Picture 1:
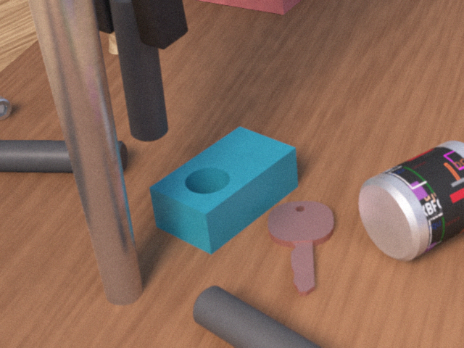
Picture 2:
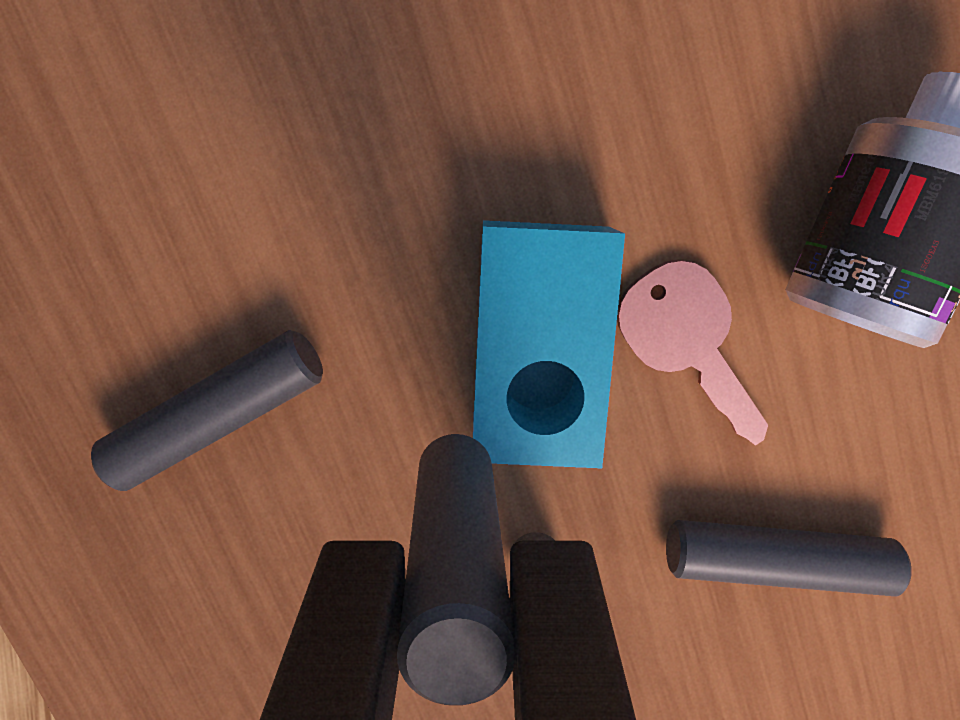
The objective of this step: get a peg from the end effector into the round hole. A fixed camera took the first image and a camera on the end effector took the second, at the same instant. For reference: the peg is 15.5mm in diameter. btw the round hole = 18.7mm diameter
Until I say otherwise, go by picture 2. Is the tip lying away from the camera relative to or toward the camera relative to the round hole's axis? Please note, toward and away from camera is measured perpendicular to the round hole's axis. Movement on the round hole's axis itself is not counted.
away
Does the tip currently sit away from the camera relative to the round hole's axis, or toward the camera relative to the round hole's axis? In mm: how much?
away, 6.4 mm
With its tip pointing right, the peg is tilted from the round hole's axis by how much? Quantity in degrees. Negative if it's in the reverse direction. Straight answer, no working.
-2
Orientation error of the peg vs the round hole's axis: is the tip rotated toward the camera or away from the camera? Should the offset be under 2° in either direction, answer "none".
none
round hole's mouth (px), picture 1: (207, 180)
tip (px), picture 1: (149, 133)
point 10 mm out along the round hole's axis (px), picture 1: (204, 160)
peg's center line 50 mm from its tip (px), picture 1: (133, 21)
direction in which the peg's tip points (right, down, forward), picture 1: [0.06, 0.81, 0.58]
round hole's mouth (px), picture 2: (545, 398)
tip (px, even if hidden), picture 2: (455, 465)
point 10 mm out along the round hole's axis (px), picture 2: (549, 412)
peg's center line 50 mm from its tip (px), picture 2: (456, 605)
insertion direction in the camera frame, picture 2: [0.00, -0.25, 0.97]
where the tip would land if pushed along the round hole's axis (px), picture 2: (458, 430)
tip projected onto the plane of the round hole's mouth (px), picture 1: (157, 175)
